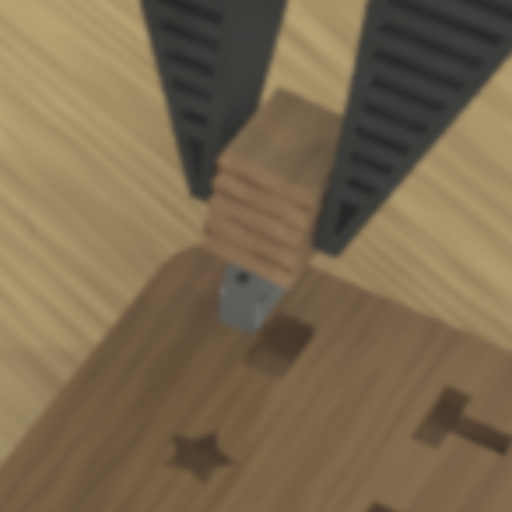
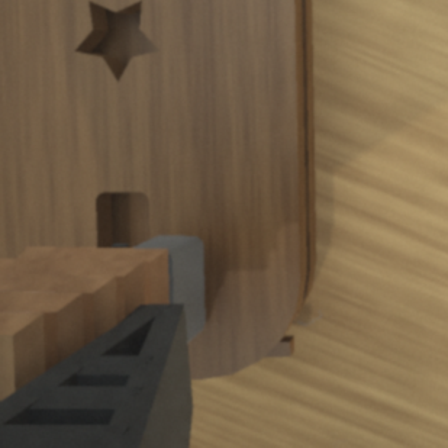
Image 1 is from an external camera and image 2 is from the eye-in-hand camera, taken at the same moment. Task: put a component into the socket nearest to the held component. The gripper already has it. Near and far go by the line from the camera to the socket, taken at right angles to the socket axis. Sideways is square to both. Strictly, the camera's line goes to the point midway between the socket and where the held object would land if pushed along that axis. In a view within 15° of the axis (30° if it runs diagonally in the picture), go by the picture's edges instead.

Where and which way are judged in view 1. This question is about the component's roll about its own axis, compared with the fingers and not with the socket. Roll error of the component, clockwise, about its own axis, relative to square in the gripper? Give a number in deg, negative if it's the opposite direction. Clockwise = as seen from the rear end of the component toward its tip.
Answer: 0

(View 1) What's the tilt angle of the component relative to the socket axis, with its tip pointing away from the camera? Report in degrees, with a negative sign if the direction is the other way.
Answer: 1

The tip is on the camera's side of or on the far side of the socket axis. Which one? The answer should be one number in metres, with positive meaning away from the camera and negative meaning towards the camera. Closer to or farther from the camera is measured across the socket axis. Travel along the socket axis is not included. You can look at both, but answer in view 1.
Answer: 0.0105

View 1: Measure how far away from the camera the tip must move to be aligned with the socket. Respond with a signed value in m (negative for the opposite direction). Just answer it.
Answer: -0.0105

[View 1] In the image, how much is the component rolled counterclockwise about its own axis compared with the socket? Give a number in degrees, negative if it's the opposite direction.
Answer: 0

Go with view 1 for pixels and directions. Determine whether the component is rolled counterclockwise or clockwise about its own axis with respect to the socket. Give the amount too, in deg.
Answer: 0 deg
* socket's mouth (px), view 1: (279, 345)
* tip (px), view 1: (250, 303)
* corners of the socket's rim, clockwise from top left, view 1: (277, 310), (318, 328), (281, 381), (239, 362)
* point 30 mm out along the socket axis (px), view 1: (301, 238)
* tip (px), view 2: (180, 282)
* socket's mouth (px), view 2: (123, 241)
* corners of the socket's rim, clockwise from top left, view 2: (95, 192), (148, 192), (151, 291), (99, 291)
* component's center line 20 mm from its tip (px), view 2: (106, 331)
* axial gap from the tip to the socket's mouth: 0.0004 m
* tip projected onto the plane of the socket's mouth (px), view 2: (182, 281)
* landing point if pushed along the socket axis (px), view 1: (250, 305)

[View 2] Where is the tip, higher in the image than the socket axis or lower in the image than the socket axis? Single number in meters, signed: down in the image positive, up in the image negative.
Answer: 0.0120

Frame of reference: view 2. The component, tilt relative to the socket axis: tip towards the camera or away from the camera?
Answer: towards

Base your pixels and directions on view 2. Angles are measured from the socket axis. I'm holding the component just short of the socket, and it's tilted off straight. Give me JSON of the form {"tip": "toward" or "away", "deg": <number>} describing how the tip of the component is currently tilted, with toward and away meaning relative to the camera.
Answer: {"tip": "toward", "deg": 3}
